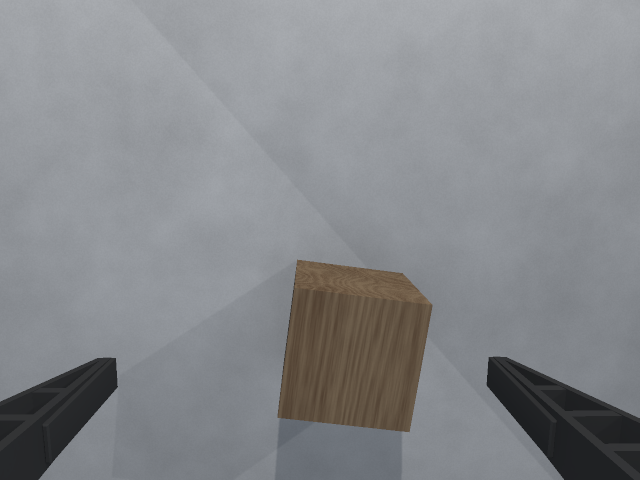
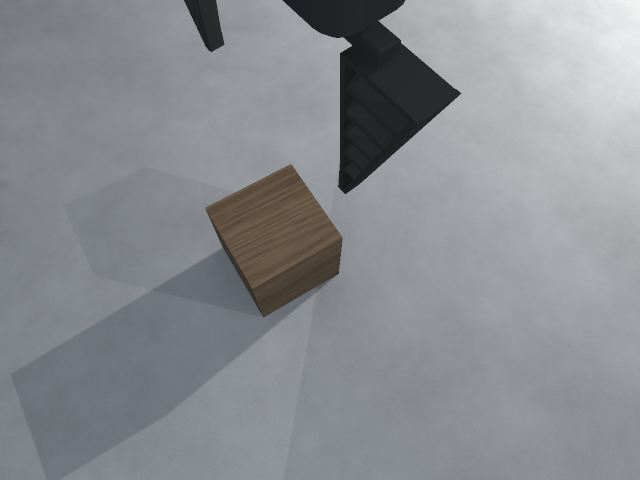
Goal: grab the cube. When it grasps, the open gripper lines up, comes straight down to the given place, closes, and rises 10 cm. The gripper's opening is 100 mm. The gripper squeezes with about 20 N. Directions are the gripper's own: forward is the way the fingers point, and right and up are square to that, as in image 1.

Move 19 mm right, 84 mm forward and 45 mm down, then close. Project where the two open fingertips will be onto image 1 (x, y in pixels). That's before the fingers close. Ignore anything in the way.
(239, 382) and (449, 381)

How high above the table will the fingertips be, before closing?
29 mm

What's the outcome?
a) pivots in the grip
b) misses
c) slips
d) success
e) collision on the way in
d
